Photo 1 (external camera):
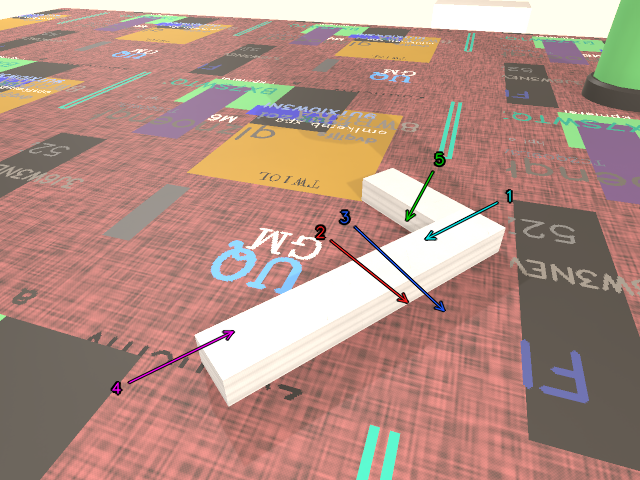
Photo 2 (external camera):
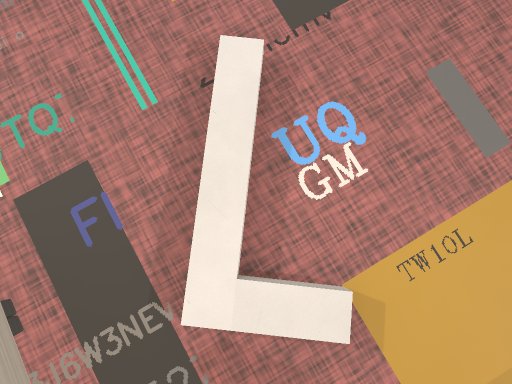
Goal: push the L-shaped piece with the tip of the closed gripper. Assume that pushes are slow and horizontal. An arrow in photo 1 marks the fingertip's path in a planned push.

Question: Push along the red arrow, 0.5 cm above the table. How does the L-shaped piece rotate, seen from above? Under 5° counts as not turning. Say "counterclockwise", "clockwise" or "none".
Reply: counterclockwise
